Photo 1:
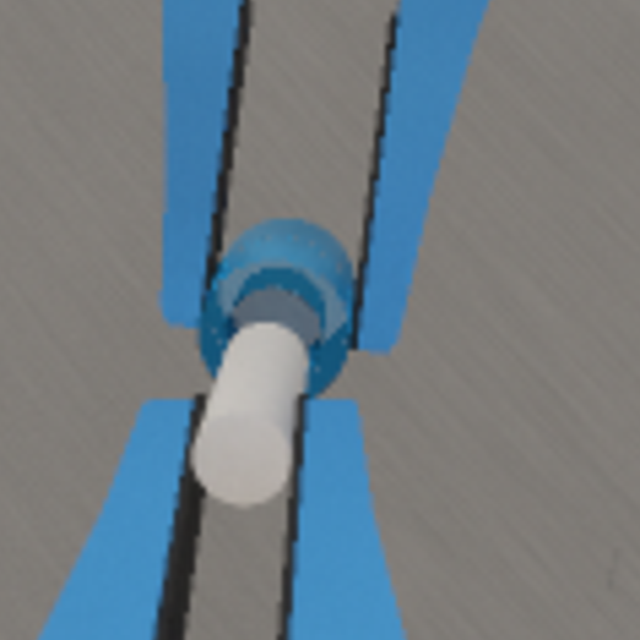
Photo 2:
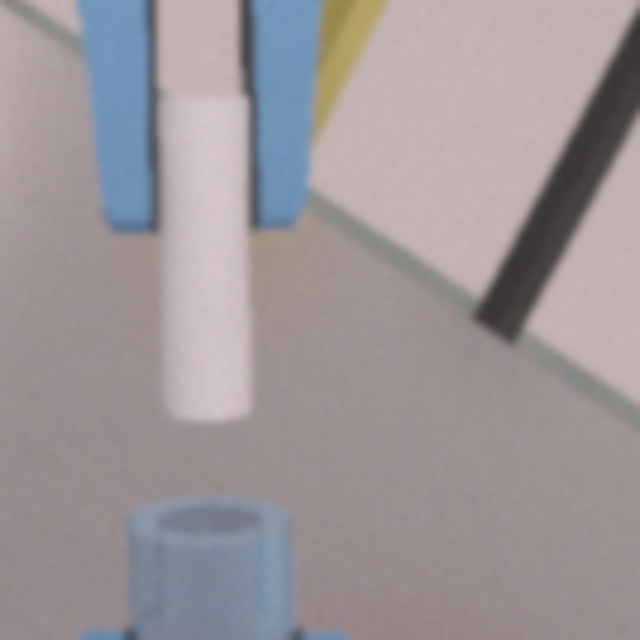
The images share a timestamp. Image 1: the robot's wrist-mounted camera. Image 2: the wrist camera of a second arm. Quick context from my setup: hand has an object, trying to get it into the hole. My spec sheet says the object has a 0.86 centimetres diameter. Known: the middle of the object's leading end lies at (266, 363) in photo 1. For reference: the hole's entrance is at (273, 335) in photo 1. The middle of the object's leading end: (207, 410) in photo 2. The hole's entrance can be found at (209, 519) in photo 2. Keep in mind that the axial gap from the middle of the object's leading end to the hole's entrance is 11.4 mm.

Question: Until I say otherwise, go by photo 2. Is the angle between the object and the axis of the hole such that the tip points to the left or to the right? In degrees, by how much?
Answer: 0°

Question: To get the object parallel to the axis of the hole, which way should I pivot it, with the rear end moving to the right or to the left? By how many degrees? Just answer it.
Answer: 0°
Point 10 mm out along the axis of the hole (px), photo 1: (267, 359)
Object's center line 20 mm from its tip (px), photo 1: (251, 421)
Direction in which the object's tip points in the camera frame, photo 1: [0.01, -0.10, 1.00]
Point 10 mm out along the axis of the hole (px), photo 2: (207, 423)
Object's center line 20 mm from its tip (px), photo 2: (204, 209)
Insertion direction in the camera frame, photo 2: [0.00, 0.99, 0.17]
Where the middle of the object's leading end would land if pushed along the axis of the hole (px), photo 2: (209, 519)
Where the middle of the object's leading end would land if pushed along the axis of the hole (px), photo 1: (273, 335)
